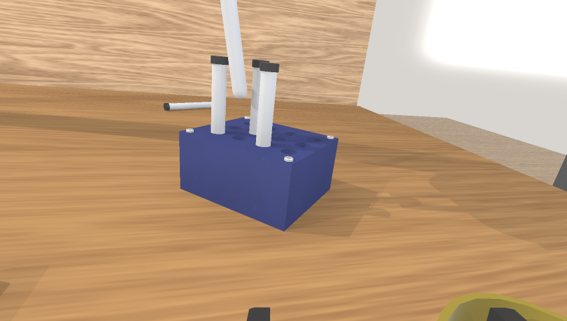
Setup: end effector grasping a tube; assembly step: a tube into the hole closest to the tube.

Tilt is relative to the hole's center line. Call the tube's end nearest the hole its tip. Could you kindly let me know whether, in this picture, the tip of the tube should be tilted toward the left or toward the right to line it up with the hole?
The tip should be tilted toward the left.
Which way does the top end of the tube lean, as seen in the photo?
Left
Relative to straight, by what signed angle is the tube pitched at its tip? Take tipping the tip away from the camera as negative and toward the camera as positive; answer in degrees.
+4°
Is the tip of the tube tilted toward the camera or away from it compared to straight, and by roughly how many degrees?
Toward the camera, 4°
